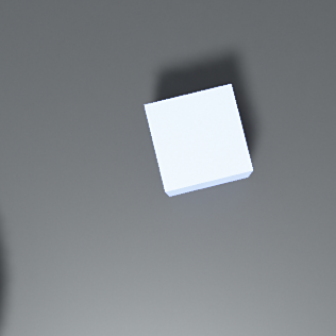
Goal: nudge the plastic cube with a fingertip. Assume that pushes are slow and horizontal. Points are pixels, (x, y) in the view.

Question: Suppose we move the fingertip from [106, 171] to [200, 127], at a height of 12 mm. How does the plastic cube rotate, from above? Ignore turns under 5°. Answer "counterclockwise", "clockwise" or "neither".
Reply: clockwise
